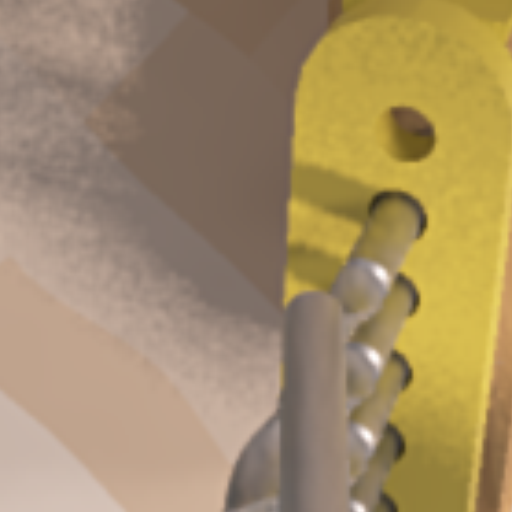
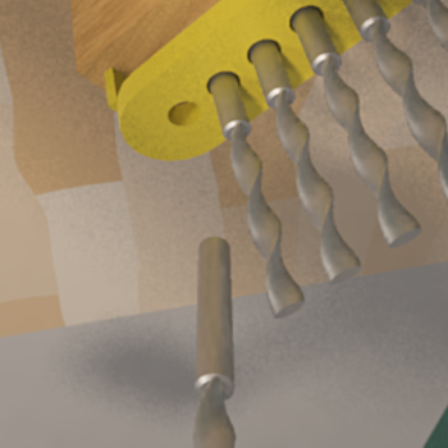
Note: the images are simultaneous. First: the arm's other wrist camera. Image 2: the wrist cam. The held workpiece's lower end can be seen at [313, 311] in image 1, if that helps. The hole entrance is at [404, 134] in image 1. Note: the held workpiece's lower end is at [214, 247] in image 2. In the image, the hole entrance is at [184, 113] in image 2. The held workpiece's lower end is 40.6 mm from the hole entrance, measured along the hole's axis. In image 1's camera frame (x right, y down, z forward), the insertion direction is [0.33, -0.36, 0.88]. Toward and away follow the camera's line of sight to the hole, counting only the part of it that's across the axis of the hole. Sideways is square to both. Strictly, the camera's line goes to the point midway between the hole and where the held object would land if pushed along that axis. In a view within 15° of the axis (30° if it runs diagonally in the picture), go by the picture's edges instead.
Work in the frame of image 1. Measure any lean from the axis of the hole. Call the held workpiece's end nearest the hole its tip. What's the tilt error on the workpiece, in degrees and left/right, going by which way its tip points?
18° left
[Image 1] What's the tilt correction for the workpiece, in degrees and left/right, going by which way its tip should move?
18° right
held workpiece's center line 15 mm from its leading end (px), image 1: [314, 408]
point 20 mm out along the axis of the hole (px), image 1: [362, 211]
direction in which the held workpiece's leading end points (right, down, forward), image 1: [0.01, -0.43, 0.90]
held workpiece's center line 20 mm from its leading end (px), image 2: [214, 316]
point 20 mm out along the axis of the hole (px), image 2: [198, 174]
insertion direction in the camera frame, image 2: [-0.18, -0.65, 0.74]
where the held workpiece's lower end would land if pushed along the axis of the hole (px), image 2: [183, 112]
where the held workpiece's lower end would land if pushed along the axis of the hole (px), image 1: [409, 137]
